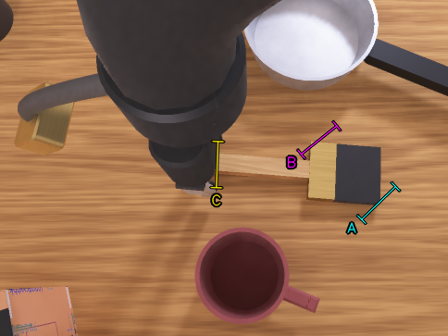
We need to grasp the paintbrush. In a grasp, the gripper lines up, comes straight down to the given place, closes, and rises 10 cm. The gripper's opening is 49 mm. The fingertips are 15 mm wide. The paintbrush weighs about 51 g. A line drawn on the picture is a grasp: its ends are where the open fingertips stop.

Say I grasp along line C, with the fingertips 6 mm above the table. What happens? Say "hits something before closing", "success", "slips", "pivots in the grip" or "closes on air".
success
